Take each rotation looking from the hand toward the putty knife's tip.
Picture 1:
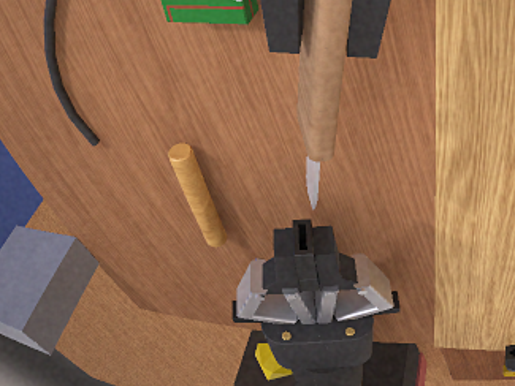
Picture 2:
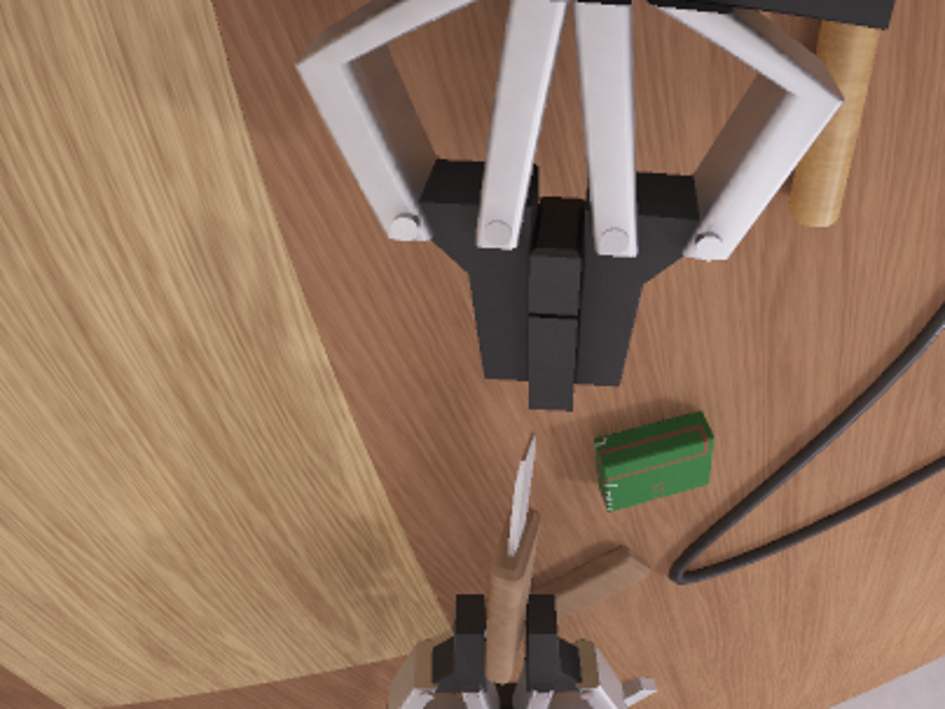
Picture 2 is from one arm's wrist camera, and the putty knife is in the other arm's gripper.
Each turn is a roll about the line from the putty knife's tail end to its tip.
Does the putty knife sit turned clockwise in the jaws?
No
